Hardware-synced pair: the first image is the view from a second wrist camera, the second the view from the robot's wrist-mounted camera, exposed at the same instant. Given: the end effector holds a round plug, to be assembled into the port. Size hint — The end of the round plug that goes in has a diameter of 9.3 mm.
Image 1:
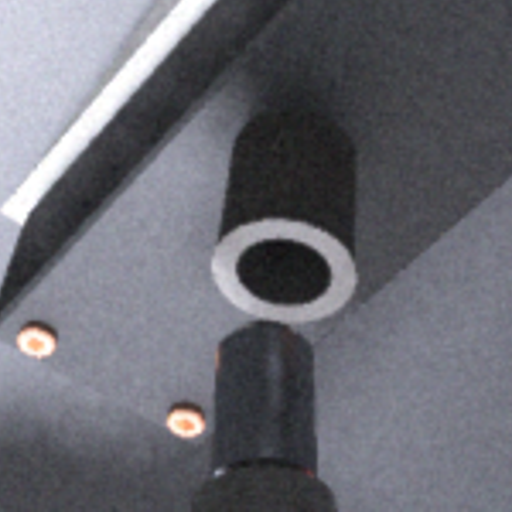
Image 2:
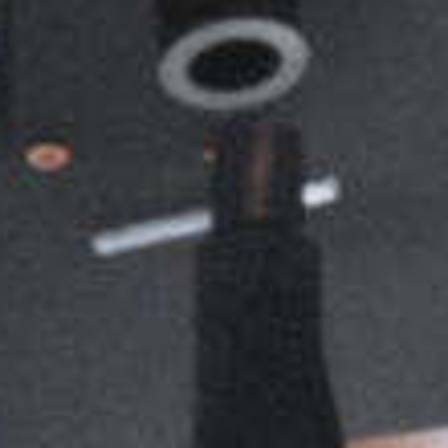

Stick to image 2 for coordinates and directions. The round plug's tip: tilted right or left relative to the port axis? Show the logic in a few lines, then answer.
Tip at [256, 132]
10 mm back along its center line: [257, 221]
If it were straight, that would be at [269, 222]
The difference has a component of 12.2 px left
At about 10.36 px/mm, that's 12.2 / 10.36 = 1.2 mm
Its back end leans asin(1.2 / 10) = 7° that way, so its tip points right
Answer: right
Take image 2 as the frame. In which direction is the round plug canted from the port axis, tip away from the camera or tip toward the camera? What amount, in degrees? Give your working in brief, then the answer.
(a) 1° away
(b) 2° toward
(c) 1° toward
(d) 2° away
If it were straight, the round plug would be seen about 59° from end-on
It's seen about 57° from end-on
Its back end leans 59 - 57 = 2° toward the camera, so its tip points away from the camera
Answer: d
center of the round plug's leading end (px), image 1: [264, 339]
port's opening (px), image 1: [283, 272]
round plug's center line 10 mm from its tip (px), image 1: [264, 453]
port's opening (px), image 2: [234, 65]
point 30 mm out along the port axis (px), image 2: [273, 339]
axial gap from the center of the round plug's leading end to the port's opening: 7.8 mm
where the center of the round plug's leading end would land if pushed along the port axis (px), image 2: [246, 64]
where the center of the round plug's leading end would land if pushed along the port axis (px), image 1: [272, 268]
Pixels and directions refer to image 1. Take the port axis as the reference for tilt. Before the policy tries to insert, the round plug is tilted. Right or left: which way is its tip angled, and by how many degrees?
Left, 6 degrees
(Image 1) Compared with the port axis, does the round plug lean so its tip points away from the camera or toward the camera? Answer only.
toward
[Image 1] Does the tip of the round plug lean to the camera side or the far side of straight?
It leans to the camera side, by 5°.
